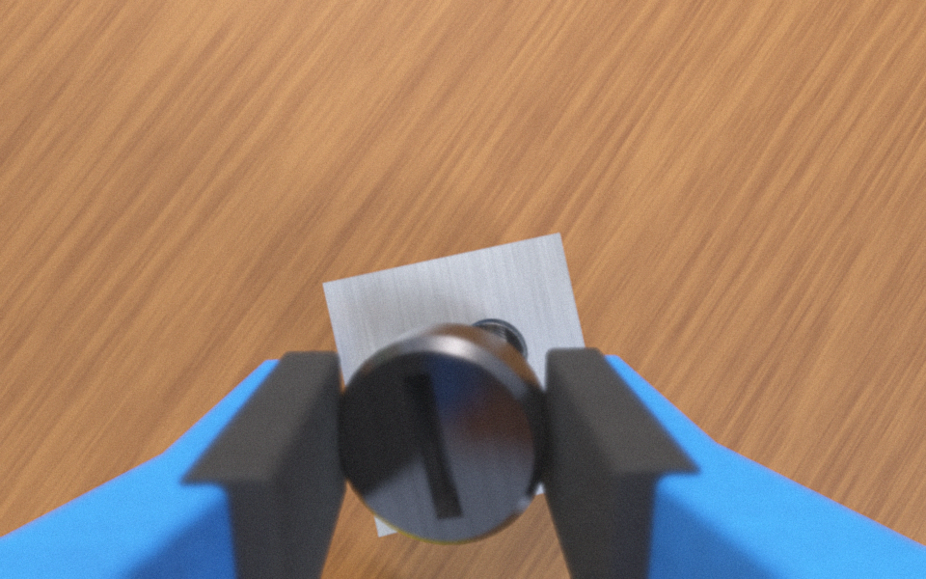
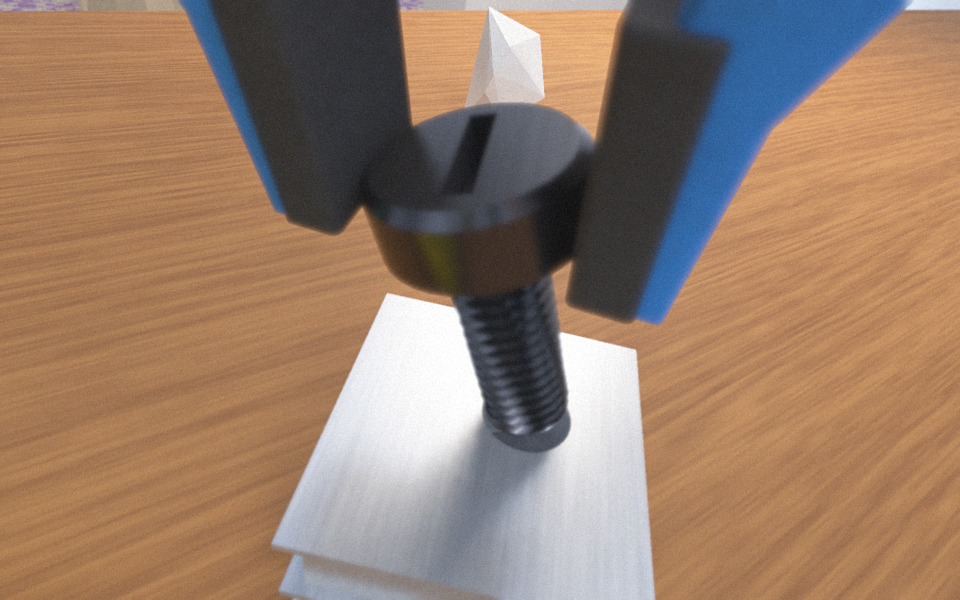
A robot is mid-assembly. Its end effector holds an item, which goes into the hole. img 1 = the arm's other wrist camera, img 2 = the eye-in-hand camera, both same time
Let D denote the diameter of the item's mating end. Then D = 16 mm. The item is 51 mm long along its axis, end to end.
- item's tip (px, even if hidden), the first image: [491, 355]
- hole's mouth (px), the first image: [491, 355]
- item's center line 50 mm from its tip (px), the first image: [436, 443]
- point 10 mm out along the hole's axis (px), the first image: [499, 359]
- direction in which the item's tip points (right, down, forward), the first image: [0.20, -0.13, 0.97]
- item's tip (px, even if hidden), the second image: [527, 402]
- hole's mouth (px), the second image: [526, 413]
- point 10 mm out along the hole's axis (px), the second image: [538, 377]
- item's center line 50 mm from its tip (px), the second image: [473, 160]
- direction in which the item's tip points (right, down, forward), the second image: [0.19, 0.73, 0.65]
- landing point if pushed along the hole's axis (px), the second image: [524, 411]
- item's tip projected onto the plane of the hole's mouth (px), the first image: [489, 354]
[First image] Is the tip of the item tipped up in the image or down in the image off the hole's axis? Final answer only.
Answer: up
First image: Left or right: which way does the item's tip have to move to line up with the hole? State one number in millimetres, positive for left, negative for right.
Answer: -0.5
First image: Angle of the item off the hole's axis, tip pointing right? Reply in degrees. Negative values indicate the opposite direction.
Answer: +18
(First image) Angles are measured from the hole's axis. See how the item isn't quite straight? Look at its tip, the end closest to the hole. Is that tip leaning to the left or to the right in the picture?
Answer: Right
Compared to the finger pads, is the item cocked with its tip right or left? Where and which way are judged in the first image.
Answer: right
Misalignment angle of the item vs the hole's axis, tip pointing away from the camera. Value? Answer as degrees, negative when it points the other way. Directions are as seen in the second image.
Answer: +8
